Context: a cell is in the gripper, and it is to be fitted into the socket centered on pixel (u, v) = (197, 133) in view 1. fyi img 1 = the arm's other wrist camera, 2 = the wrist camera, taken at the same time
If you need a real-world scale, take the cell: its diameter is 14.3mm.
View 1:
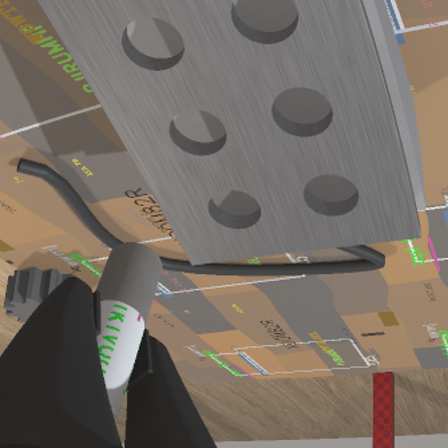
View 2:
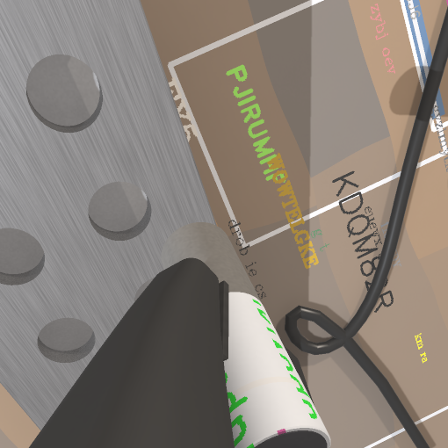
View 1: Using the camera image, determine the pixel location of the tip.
(135, 262)
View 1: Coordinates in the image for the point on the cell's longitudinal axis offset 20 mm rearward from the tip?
(117, 315)
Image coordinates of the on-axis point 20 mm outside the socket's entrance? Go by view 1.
(186, 178)
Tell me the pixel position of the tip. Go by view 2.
(195, 252)
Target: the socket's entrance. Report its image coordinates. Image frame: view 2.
(120, 212)
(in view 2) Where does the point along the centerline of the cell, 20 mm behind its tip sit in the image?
(222, 316)
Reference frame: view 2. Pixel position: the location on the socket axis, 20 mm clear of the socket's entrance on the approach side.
(131, 244)
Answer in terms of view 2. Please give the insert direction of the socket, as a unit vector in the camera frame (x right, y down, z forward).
[-0.31, -0.56, 0.77]
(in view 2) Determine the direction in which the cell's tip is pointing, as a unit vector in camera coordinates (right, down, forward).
[-0.28, -0.67, 0.69]
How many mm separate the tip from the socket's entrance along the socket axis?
44.5 mm
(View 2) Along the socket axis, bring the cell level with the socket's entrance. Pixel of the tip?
(153, 177)
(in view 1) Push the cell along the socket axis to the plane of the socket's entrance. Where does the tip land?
(167, 154)
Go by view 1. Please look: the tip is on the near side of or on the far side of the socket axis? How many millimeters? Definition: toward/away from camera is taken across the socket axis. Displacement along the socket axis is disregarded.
11.1 mm to the far side
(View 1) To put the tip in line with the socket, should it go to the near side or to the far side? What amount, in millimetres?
11.1 mm to the near side
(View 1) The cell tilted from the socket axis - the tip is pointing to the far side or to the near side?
Far side
